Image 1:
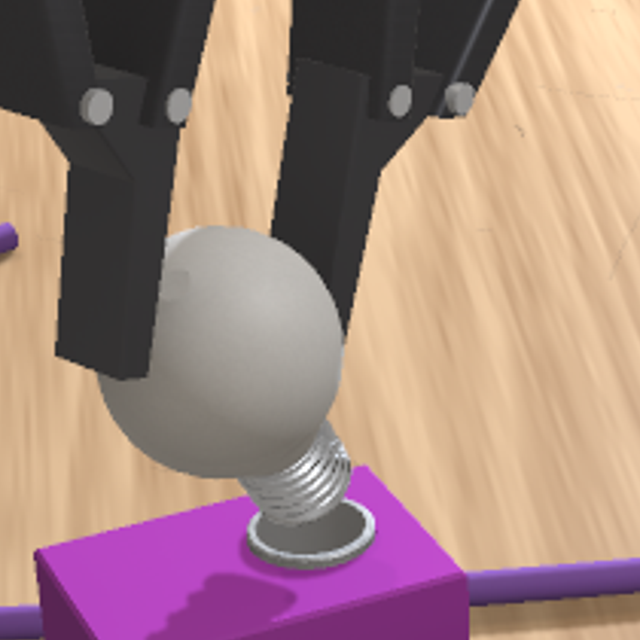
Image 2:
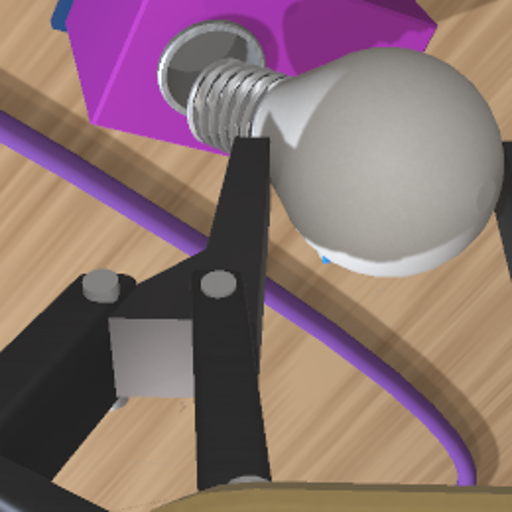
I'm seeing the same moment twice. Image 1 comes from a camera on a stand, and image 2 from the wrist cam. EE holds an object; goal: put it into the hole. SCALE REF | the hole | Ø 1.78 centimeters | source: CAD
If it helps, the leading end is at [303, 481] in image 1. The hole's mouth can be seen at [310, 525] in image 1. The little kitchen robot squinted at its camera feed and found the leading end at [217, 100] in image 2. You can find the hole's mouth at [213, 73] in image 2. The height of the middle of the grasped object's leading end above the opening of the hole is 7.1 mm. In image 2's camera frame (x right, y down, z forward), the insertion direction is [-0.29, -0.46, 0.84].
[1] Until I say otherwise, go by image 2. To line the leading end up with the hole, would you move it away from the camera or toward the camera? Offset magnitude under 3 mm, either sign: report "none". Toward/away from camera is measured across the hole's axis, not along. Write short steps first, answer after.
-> Image 2: leading end at [217, 100], hole at [213, 73]
Image 1: leading end at [303, 481], hole at [310, 525]
Let g be the gap along the axis, d the offset away from image 2's camera, and s the offset to the right in image 2
s ≈ -1.4 mm
In image 2 it looks 4.9 mm out along the axis: 0.53 g + 0.85 d + 0.01 s = 4.9
In image 1 it looks 7.0 mm out along the axis: 0.86 g + 0.21 d - 0.46 s = 7.0
Solving: g = 7.1 mm, d = 1.4 mm
=> none
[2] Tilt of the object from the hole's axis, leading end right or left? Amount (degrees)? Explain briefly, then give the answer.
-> Leading end at [217, 100]
50 mm back along its center line: [448, 182]
If it were straight, that would be at [298, 275]
The difference has a component of 180.4 px right
At about 6.71 px/mm, that's 180.4 / 6.71 = 26.9 mm
Its rear end leans asin(26.9 / 50) = 33° that way, so its leading end points left
=> 33° left
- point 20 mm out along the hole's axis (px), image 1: [304, 414]
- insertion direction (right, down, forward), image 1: [0.09, 0.79, 0.60]
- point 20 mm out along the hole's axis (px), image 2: [239, 128]
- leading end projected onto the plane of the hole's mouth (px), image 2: [209, 81]
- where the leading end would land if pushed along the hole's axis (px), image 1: [305, 520]
